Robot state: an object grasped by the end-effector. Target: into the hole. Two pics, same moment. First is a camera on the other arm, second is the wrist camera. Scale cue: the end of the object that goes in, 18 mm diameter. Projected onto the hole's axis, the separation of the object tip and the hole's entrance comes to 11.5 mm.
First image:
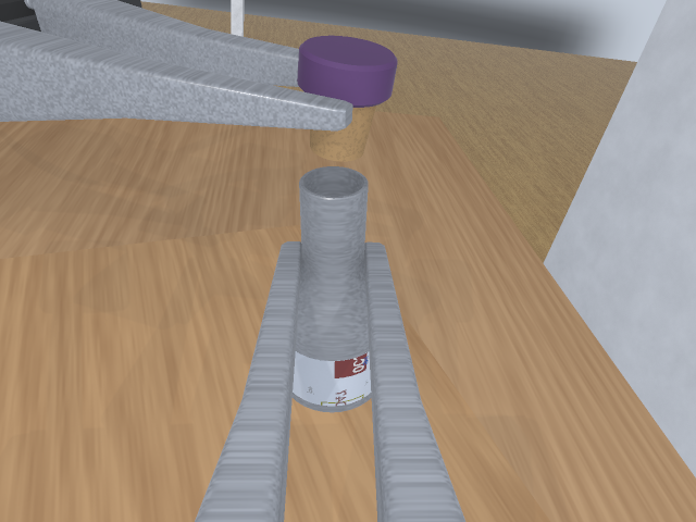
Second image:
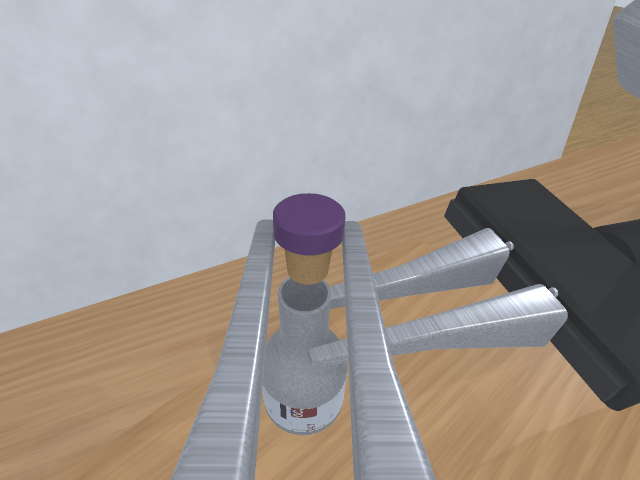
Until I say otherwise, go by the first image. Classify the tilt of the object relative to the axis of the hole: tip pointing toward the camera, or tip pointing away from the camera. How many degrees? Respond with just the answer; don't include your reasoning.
2 degrees away
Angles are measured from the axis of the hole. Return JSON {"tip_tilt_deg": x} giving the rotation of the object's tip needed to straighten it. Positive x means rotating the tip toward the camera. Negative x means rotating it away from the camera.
{"tip_tilt_deg": 2}
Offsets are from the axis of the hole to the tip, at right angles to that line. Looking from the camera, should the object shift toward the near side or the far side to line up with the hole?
Far side
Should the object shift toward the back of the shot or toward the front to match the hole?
Toward the back
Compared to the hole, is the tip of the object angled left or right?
Left.
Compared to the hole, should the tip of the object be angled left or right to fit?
Right.
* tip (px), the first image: (337, 148)
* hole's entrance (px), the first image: (333, 181)
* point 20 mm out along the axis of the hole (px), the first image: (334, 117)
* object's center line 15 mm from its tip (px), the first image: (343, 97)
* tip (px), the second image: (307, 270)
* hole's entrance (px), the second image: (304, 292)
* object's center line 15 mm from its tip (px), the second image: (308, 239)
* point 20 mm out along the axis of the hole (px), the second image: (304, 257)
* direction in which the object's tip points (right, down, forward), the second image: [-0.03, 0.79, 0.61]
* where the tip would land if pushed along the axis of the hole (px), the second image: (307, 289)
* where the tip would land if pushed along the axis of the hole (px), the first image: (336, 183)
